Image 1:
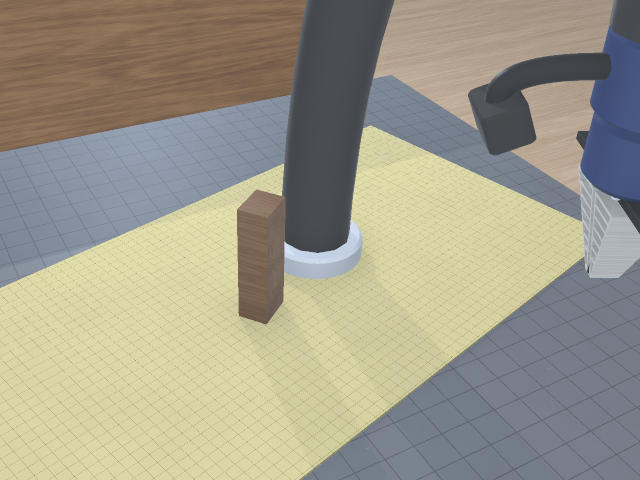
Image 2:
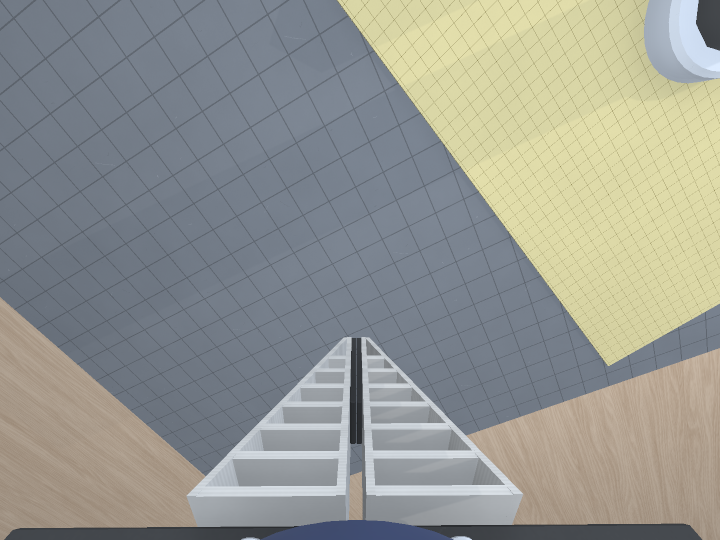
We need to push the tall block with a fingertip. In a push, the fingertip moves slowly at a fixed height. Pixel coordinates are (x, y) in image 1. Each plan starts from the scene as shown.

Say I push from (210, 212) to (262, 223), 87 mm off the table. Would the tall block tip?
Yes

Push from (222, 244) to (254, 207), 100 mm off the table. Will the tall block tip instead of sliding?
Yes
